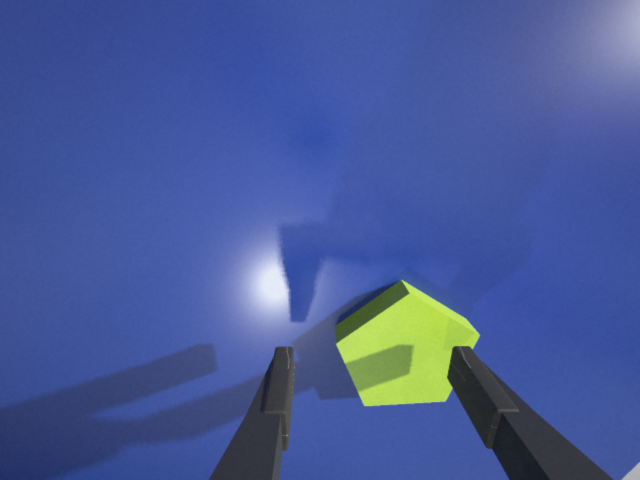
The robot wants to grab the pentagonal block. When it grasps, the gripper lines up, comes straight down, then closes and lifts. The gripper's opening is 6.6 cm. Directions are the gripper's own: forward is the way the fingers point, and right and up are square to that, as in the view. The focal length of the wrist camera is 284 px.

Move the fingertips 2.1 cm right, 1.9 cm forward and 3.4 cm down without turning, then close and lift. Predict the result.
It's held firmly, and lifts cleanly.

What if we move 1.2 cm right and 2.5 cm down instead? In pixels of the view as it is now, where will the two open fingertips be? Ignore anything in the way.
[321, 407] and [466, 406]

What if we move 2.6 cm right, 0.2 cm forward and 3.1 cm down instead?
[351, 411] and [491, 410]

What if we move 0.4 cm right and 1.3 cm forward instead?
[305, 343] and [446, 342]

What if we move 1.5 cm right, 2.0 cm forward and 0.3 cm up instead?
[328, 328] and [462, 327]

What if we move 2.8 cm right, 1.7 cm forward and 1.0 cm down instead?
[354, 354] and [486, 353]
